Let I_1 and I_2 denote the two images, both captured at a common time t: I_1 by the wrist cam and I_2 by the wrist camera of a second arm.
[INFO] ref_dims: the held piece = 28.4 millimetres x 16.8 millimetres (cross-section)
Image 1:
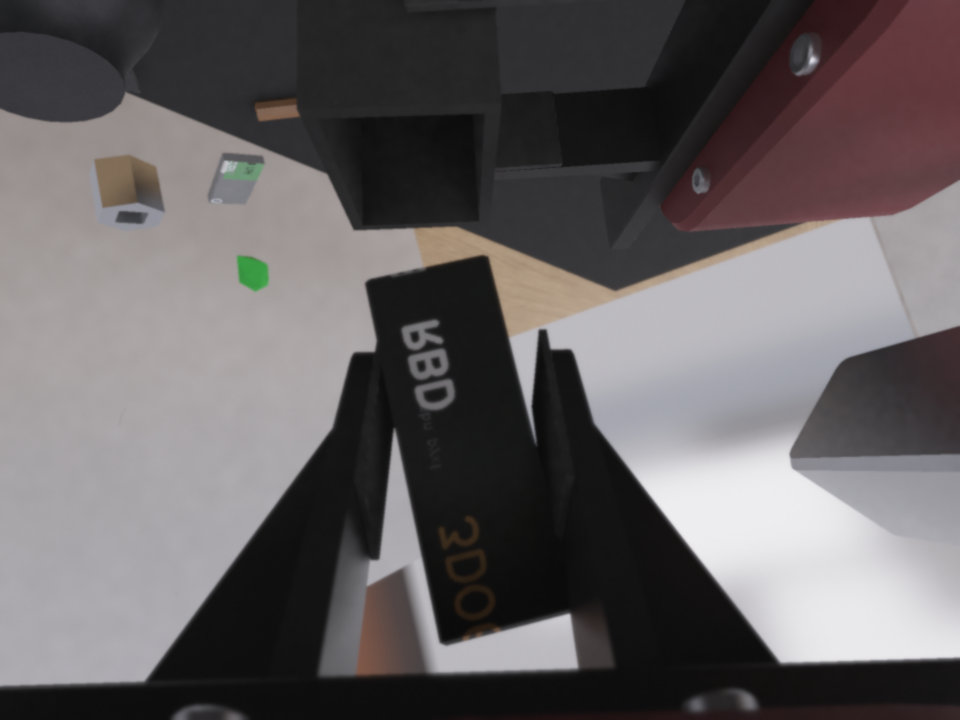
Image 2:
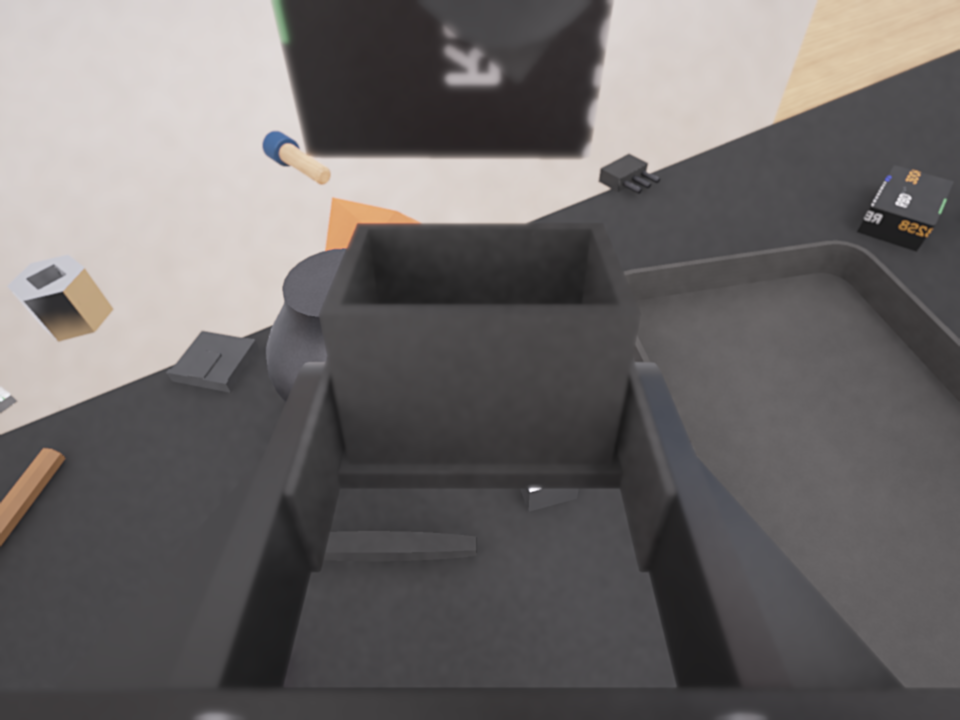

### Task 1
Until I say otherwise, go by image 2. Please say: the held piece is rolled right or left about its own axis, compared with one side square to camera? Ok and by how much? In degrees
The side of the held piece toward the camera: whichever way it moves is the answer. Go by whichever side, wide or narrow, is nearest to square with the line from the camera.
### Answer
Left, 3°
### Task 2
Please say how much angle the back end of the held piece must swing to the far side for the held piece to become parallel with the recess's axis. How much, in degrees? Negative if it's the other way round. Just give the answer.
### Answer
10
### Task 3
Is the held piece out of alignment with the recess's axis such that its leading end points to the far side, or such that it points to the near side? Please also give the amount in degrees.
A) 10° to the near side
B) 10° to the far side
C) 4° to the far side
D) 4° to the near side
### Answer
B
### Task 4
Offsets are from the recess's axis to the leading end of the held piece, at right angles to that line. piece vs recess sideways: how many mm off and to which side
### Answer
3 mm, left
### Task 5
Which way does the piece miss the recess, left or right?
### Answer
left
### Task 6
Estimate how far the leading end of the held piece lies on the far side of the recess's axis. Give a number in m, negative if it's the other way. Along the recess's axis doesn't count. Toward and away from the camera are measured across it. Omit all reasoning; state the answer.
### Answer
-0.002
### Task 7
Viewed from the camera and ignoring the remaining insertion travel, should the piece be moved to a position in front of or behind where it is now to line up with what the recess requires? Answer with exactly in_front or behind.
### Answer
behind
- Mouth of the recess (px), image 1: (413, 179)
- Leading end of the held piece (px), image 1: (432, 296)
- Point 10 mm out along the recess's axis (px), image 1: (415, 239)
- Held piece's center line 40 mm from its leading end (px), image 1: (491, 556)
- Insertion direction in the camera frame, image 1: [-0.05, -0.98, 0.18]
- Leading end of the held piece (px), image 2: (451, 123)
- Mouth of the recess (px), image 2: (479, 262)
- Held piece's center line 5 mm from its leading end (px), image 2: (449, 76)
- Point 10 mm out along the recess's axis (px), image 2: (479, 189)
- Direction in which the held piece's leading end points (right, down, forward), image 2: [0.00, 0.68, 0.74]
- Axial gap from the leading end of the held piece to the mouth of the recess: 0.018 m
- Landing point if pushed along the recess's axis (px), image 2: (455, 270)
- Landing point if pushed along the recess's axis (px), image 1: (427, 188)
